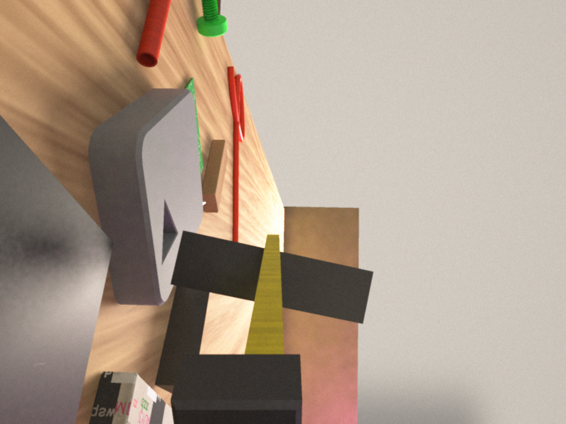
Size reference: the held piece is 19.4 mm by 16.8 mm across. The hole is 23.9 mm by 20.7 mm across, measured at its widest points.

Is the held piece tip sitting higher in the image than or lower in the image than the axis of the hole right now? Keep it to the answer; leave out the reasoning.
lower
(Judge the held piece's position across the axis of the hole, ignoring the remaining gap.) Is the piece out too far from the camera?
No
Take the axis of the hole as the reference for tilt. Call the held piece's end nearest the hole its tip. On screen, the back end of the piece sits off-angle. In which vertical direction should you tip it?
Up
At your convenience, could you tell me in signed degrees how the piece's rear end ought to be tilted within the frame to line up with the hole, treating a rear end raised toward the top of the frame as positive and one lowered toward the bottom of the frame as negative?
+11°
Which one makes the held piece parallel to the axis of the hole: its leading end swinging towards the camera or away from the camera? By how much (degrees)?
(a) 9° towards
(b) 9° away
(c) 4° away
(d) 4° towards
b
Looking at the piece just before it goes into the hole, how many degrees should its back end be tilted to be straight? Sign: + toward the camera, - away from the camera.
+9°
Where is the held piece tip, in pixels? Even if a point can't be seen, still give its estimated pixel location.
(178,256)
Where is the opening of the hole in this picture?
(168,232)
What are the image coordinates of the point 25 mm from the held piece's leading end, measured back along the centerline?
(245,270)
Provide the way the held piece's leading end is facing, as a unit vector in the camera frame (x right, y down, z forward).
[-0.97, -0.22, -0.09]
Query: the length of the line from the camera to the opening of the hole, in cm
19.4 cm
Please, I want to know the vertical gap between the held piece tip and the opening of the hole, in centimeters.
0.82
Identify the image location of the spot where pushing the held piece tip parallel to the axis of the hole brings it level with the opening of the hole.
(156,256)
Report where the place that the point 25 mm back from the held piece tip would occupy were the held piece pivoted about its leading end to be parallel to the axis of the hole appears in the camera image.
(247,258)
